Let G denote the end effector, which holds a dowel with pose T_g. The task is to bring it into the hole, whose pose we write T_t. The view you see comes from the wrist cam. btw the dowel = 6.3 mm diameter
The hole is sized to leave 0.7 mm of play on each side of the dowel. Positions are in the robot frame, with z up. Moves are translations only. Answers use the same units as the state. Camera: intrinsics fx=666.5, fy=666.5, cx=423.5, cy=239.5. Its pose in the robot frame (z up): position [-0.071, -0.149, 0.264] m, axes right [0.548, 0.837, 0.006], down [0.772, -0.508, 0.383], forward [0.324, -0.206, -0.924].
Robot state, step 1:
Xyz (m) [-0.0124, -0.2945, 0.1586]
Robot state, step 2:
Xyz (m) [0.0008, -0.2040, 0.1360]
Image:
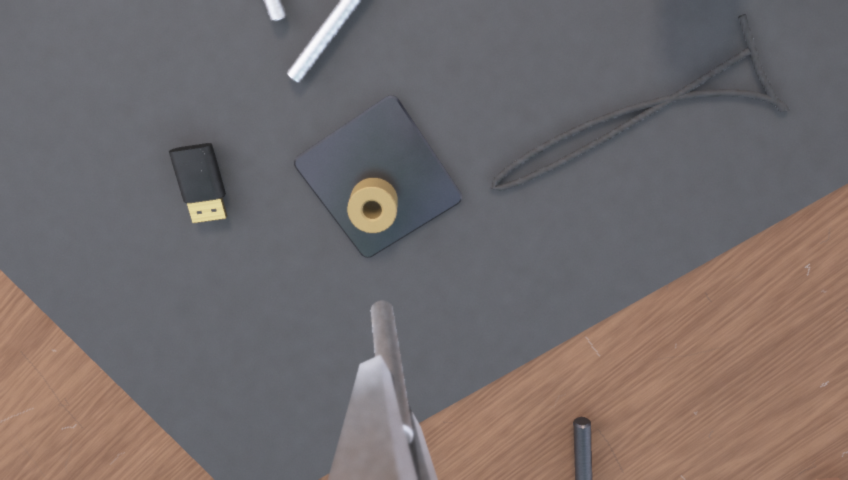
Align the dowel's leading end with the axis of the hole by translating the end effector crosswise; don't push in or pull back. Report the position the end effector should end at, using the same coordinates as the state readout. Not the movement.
[-0.0027, -0.2116, 0.1360]
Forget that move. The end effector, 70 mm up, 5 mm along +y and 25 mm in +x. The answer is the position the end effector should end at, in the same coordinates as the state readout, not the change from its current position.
[0.0258, -0.1990, 0.2060]
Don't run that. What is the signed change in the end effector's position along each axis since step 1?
[0.0132, 0.0905, -0.0226]
